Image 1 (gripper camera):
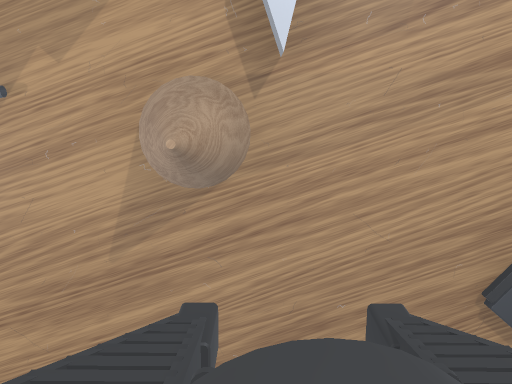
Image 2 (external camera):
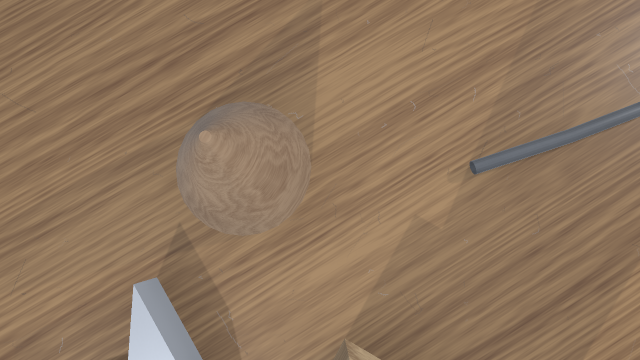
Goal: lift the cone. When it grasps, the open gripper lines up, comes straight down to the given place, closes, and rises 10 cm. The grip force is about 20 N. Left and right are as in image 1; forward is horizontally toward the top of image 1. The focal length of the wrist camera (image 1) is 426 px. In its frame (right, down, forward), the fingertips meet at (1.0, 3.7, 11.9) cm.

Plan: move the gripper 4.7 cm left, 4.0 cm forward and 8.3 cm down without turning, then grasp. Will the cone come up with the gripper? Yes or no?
Yes

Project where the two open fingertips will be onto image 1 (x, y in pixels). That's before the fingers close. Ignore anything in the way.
(128, 151) and (219, 151)

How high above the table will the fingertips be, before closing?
6.5 cm
